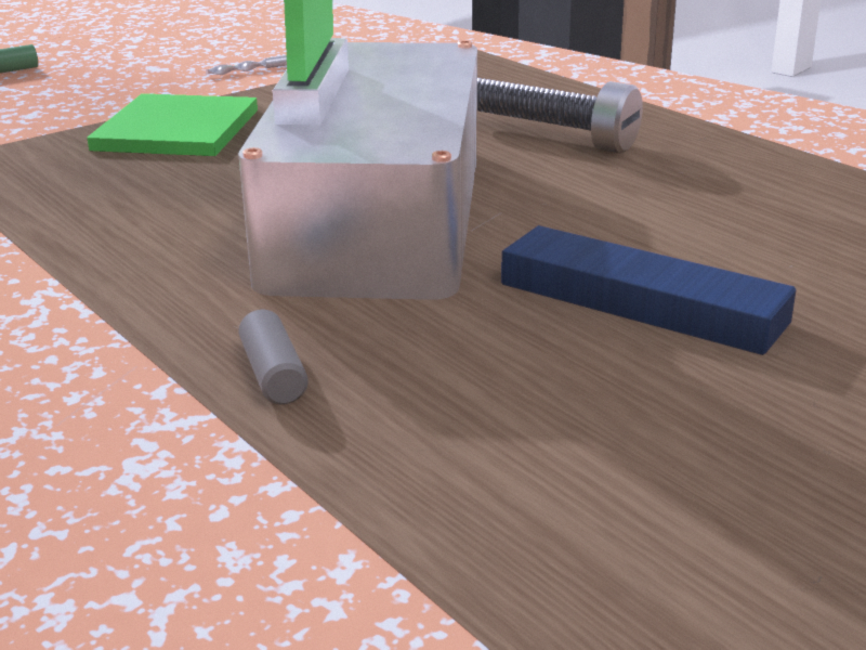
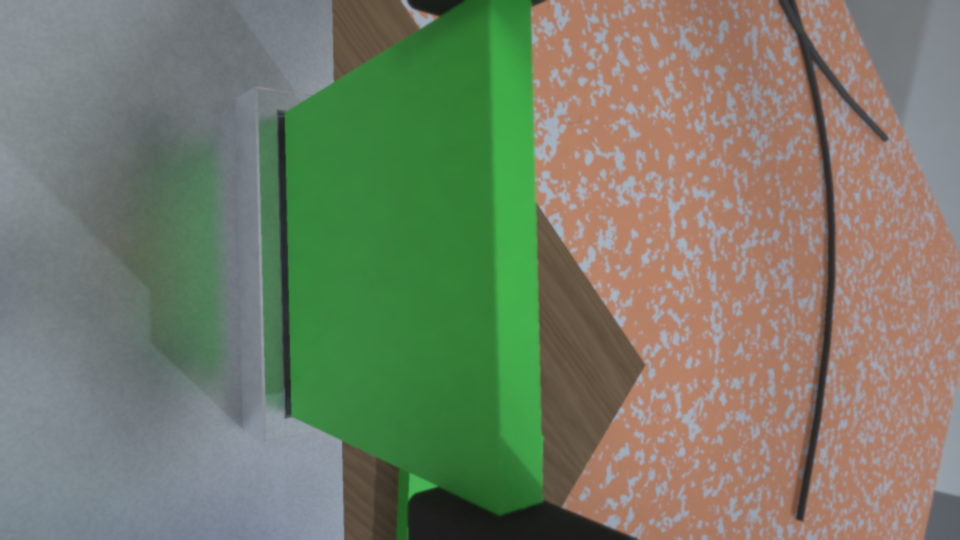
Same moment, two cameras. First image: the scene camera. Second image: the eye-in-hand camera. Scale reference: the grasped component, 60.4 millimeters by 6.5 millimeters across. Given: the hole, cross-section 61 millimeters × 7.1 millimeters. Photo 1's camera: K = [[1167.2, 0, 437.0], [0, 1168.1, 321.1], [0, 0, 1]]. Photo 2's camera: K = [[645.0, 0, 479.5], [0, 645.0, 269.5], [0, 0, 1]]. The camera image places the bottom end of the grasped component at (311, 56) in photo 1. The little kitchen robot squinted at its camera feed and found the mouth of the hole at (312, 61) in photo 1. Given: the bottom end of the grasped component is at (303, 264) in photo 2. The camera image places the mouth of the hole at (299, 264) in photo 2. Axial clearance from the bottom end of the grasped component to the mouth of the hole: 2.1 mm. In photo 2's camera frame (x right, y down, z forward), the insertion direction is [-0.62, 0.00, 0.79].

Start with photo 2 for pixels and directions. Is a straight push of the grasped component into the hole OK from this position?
Yes. It's lined up and straight, so guide it straight in.
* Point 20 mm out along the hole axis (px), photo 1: (308, 8)
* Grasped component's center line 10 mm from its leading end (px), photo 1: (311, 29)
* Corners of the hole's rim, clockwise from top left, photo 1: (316, 40), (334, 40), (307, 85), (287, 85)
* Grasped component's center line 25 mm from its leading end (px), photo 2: (357, 260)
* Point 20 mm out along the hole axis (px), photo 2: (343, 263)
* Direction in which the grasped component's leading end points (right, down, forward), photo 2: [-0.59, 0.02, 0.81]
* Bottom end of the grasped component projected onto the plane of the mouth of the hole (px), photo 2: (299, 264)
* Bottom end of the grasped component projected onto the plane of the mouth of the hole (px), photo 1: (312, 61)
